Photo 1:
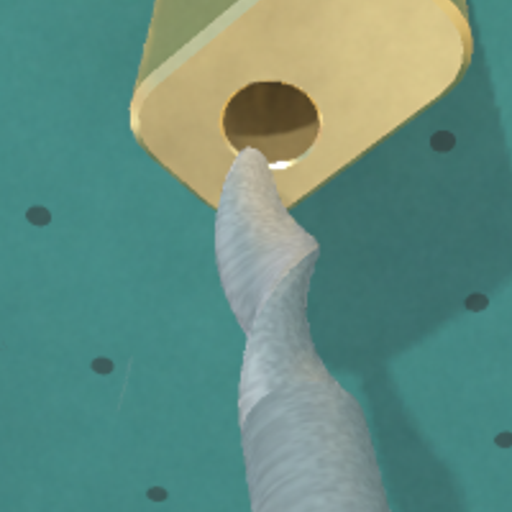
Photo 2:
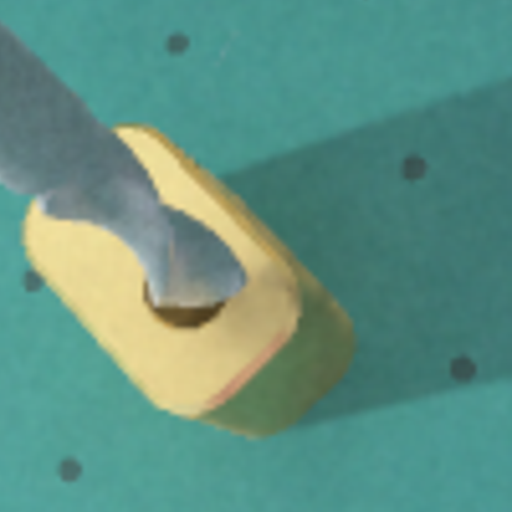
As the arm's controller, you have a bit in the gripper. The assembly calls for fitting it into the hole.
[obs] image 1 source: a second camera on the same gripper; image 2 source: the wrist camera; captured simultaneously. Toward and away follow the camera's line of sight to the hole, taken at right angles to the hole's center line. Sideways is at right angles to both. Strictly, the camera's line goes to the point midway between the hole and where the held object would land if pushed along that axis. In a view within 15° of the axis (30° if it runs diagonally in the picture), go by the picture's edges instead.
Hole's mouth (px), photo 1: [271, 125]
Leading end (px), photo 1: [254, 188]
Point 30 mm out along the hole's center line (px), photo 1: [260, 261]
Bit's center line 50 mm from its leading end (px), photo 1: [305, 438]
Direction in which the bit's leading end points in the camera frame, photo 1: [-0.15, -0.51, 0.85]
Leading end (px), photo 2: [206, 286]
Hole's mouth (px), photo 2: [187, 284]
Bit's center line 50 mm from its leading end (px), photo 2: [38, 138]
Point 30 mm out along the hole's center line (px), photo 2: [110, 240]
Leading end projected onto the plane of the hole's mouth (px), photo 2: [221, 296]
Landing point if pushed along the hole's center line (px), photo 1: [257, 158]
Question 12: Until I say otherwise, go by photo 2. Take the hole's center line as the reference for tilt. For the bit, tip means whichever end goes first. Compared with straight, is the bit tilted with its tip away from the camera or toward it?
It's tilted with its tip toward the camera.
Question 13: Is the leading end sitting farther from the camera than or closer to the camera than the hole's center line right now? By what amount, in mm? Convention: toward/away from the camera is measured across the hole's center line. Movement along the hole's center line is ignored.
Closer, 6 mm
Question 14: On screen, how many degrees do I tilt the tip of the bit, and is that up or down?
5°, up
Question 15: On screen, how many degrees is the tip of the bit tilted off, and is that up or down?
5°, down
